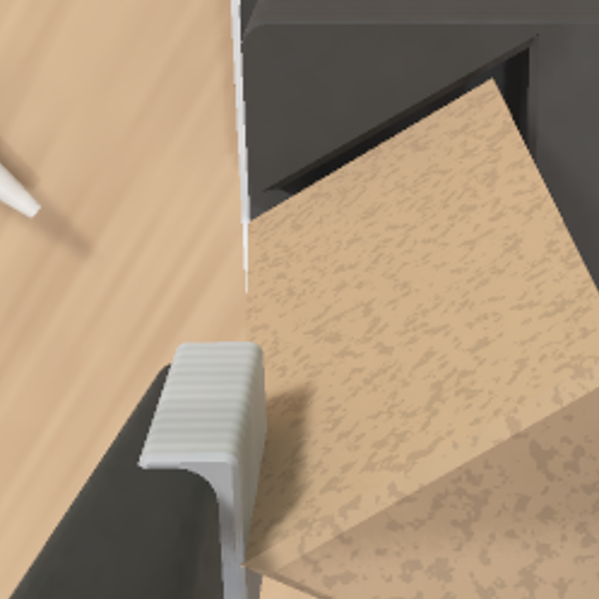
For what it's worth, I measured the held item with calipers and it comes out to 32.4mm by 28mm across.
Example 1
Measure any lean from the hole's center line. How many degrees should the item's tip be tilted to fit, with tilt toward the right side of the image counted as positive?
5°
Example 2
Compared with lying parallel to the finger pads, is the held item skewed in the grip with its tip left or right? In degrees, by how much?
5 deg left
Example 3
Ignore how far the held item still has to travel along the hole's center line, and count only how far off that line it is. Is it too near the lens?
No
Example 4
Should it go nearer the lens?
Yes
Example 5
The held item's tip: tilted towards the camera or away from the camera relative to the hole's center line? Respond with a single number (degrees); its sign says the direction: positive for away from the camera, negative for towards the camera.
0
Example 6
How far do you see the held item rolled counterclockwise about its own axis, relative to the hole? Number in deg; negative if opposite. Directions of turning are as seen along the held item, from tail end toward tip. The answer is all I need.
0
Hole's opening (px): (444, 190)
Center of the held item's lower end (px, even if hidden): (410, 213)
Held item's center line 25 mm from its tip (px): (429, 292)
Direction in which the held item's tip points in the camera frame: [-0.12, -0.38, 0.92]
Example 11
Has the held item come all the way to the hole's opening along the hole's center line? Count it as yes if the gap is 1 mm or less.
Yes
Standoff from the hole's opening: 0.9 mm
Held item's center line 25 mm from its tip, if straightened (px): (408, 293)
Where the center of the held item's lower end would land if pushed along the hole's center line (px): (410, 211)
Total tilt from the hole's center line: 5 deg
